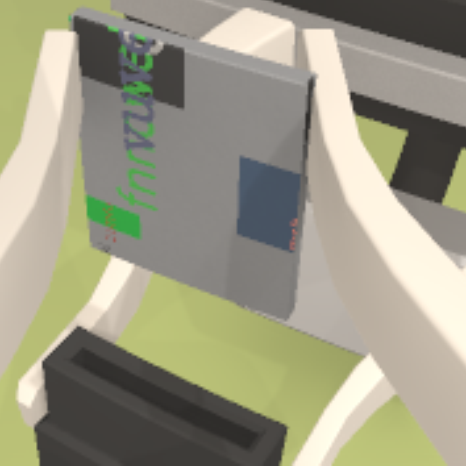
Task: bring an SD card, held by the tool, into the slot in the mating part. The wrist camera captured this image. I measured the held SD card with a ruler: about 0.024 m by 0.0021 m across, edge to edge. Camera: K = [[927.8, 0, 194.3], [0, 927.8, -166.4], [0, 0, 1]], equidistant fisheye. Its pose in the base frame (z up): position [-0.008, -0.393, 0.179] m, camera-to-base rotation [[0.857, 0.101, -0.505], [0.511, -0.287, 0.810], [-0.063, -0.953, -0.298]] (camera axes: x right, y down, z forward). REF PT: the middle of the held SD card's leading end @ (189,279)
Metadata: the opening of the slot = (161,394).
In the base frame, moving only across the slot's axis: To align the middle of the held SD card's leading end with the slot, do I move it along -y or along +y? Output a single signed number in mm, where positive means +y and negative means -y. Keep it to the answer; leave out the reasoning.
-5.4

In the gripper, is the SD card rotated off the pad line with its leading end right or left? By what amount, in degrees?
0.0 degrees

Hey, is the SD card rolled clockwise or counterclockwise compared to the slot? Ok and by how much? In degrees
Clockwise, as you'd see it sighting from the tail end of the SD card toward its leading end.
counterclockwise, 3.4 degrees

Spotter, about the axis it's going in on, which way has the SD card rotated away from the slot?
Counterclockwise

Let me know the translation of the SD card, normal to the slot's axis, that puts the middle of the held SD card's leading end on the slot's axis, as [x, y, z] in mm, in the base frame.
[0.0, -5.4, 0.0]

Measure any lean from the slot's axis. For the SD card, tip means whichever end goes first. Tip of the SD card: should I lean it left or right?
Left.

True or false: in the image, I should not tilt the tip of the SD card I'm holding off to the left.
False

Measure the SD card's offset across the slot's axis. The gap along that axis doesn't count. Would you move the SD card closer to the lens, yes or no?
Yes

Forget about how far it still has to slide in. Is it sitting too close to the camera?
No

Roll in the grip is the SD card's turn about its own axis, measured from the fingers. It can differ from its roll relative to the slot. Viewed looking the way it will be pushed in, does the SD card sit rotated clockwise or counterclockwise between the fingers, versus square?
clockwise

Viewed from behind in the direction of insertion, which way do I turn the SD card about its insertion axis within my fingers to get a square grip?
Anticlockwise

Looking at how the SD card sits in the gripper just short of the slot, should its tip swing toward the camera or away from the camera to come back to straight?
Its tip should swing 1.6° toward the camera.

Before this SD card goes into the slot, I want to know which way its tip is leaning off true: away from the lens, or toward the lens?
Away from the lens

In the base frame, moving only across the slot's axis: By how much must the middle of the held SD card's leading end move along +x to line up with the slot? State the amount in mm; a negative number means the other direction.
0.0

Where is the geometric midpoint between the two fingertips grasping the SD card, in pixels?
(189,61)

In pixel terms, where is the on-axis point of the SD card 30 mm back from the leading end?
(187,61)

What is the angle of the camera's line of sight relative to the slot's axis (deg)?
35.3 degrees

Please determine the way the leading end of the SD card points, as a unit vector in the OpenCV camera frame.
[0.00, 0.93, 0.37]

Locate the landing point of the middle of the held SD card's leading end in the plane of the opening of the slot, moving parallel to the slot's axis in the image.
(185,365)

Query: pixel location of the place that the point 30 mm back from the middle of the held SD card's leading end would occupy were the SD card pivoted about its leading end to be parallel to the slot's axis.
(199,56)

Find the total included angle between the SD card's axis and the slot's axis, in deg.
2.7 degrees
